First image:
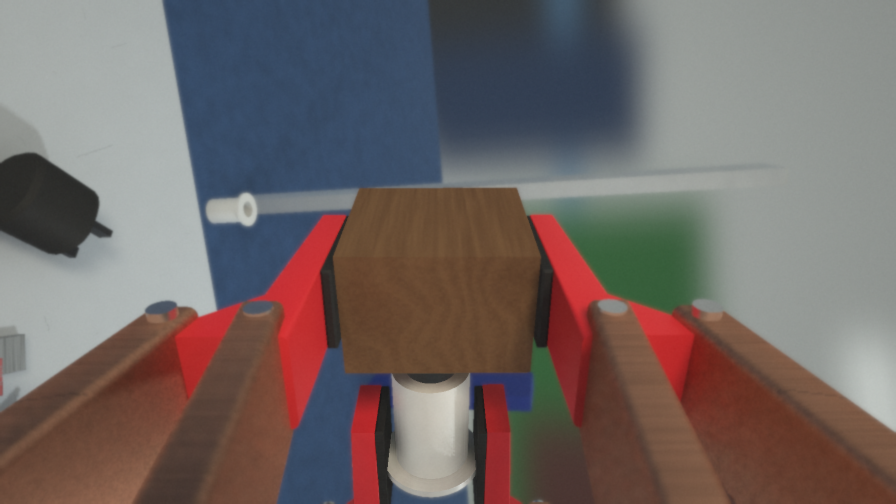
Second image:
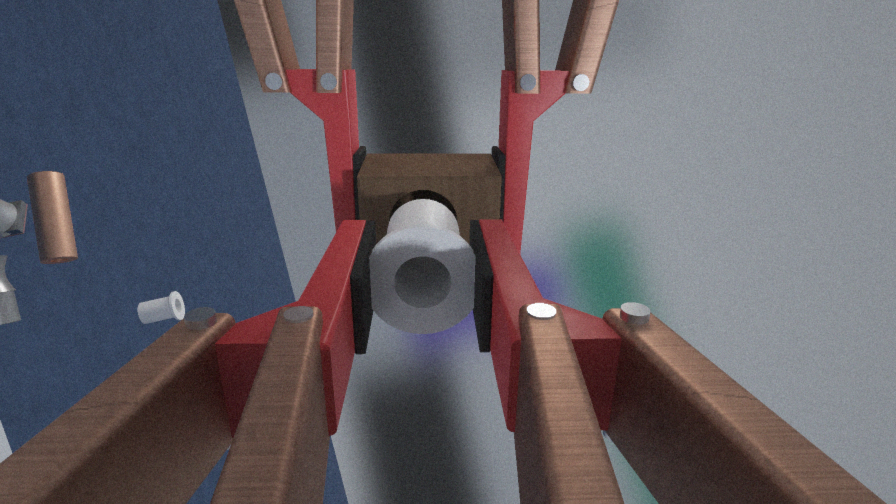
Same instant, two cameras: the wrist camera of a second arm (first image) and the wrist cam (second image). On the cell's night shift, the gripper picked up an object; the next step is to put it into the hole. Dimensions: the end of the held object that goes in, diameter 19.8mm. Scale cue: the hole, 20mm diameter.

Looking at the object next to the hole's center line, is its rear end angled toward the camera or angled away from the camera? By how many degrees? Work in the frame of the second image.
0°
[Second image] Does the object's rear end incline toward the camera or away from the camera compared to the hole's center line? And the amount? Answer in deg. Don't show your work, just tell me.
0°
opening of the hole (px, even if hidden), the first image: (430, 338)
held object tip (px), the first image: (430, 366)
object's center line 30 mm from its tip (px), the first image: (432, 453)
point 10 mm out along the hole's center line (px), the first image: (430, 371)
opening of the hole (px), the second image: (423, 222)
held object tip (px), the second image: (423, 233)
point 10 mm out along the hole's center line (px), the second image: (423, 235)
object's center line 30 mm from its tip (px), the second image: (422, 280)
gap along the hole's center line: 8 mm
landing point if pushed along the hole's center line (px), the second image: (423, 222)
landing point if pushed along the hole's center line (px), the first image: (430, 338)
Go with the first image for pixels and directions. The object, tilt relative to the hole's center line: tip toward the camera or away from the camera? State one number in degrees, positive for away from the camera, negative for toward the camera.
0
